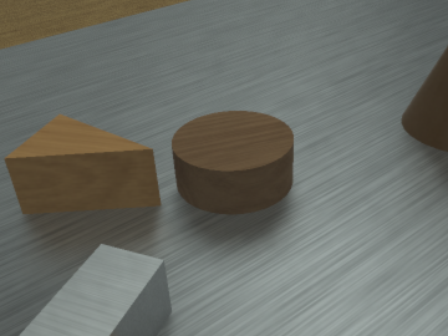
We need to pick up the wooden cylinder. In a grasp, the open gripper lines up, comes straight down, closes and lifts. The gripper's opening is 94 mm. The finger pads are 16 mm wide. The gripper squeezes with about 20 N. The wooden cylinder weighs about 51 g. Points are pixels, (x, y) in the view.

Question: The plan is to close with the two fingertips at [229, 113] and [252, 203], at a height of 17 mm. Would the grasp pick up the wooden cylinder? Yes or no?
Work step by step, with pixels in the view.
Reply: Way in: clear.
The fingers overlap it by 9 mm from their tips.
Width at the pads: 63 mm
Once gripped, the pads press on it head-on.
Weight: about 51 g
Center of mass: [233, 159], 3 mm horizontally from the middle of where it's gripped
The pads can hold that.
Answer: Yes
